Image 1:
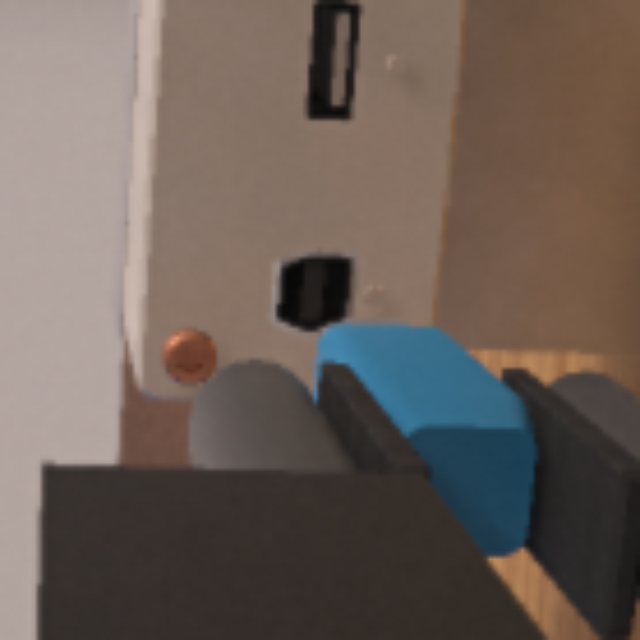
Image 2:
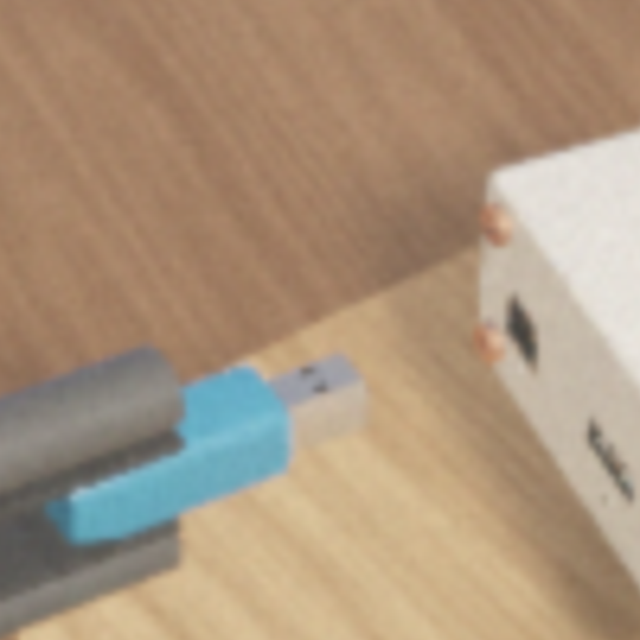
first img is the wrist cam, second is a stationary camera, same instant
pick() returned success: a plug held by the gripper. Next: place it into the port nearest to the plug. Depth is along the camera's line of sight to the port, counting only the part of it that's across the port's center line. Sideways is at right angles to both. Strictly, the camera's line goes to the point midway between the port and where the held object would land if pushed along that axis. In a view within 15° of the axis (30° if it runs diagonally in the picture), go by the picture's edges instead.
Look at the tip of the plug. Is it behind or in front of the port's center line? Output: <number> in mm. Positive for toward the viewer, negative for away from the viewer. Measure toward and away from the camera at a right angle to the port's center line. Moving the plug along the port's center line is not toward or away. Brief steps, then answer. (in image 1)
Image 1: tip at (356, 359), port at (313, 293)
Image 2: tip at (353, 385), port at (522, 331)
Let g be the gap along the axis, d the offset away from image 1's camera, and s the offset to the right in image 1
s ≈ 0.3 mm
In image 1 it looks 7.1 mm out along the axis: 0.33 g + 0.95 d = 7.1
In image 2 it looks 22.0 mm out along the axis: 0.94 g + 0.33 d + 0.08 s = 22.0
Solving: g = 23.6 mm, d = -0.7 mm
=> 0.7
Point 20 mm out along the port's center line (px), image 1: (349, 354)
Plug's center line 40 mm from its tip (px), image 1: (461, 487)
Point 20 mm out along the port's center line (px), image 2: (377, 374)
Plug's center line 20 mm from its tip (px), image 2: (211, 439)
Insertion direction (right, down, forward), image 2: [0.92, -0.26, 0.30]
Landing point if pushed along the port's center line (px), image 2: (524, 334)
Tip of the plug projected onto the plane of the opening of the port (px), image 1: (313, 287)
